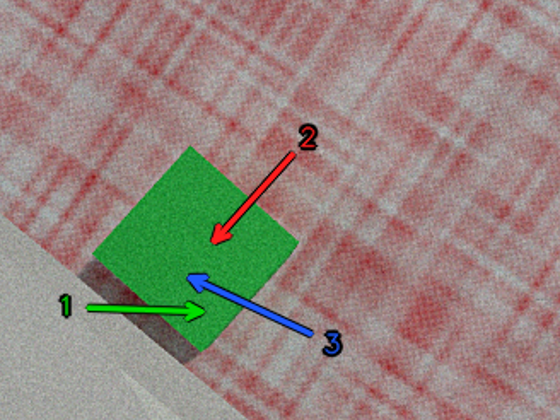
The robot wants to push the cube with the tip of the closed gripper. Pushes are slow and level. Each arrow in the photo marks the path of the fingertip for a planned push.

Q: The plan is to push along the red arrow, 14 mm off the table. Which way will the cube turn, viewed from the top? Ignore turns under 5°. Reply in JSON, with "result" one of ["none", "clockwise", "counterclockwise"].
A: {"result": "none"}
